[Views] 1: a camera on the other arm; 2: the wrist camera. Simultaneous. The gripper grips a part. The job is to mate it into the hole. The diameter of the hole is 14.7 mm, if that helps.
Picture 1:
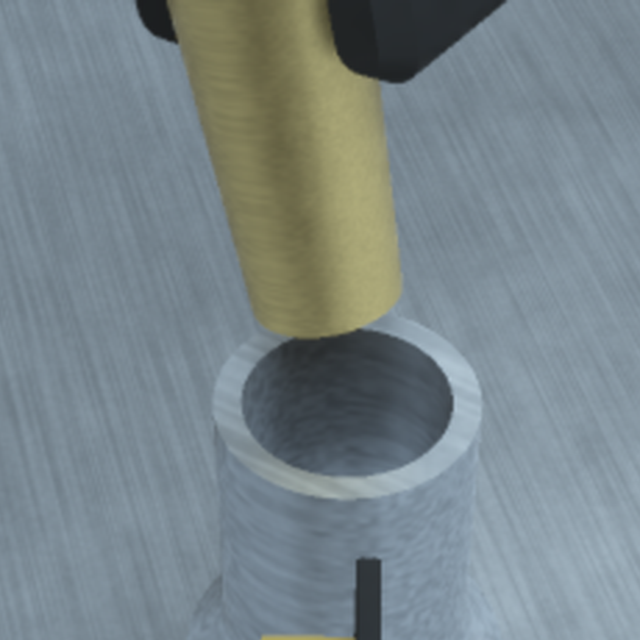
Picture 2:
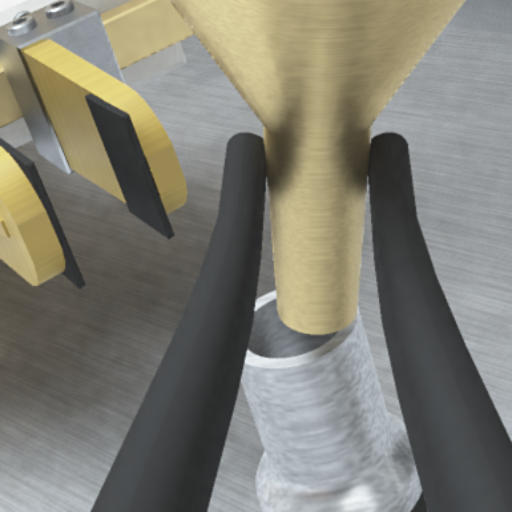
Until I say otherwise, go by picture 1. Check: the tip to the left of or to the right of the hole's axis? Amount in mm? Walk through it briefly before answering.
Tip at (326, 294), hole at (347, 400)
Gap along the axis ≈ 4.4 mm
Pushed straight in, it lands at (326, 342)
Its miss has a component of 20.9 px to the left
Scale that way ≈ 14.33 px/mm
Offset = 20.9 / 14.33 = 1.5 mm
=> left, 1.5 mm
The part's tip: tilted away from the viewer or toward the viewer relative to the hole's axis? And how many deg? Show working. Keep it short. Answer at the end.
Tip at (326, 294)
10 mm back along its center line: (302, 165)
If it were straight, that would be at (327, 178)
The difference has a component of 16.3 px away from the viewer
At about 9.7 px/mm, that's 16.3 / 9.7 = 1.7 mm
Its tail end leans asin(1.7 / 10) = 10° that way, so its tip points toward the viewer
=> toward, 10°
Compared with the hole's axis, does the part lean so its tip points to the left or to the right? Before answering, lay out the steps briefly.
Tip at (326, 294)
10 mm back along its center line: (302, 165)
If it were straight, that would be at (327, 178)
The difference has a component of 25.4 px to the left
At about 15.2 px/mm, that's 25.4 / 15.2 = 1.7 mm
Its tail end leans asin(1.7 / 10) = 10° that way, so its tip points to the right
=> right
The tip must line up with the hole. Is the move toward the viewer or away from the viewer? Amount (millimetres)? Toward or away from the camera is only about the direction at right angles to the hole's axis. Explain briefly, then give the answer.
Picture 1: tip at (326, 294), hole at (347, 400)
Picture 2: tip at (317, 308), hole at (293, 323)
Let g be the gap along the axis, d the offset away from picture 1's camera, and s the offset to the right in picture 1
s ≈ -1.5 mm
In picture 1 it looks 7.2 mm out along the axis: 0.72 g + 0.7 d = 7.2
In picture 2 it looks 0.9 mm out along the axis: 0.82 g - 0.53 d - 0.23 s = 0.9
Solving: g = 4.4 mm, d = 5.8 mm
=> toward, 5.8 mm
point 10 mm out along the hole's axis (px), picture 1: (348, 290)
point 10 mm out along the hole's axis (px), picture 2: (274, 264)
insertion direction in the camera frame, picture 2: [0.23, 0.85, 0.47]
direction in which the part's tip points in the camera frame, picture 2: [0.00, 0.85, 0.52]
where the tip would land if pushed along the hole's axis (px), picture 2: (325, 335)
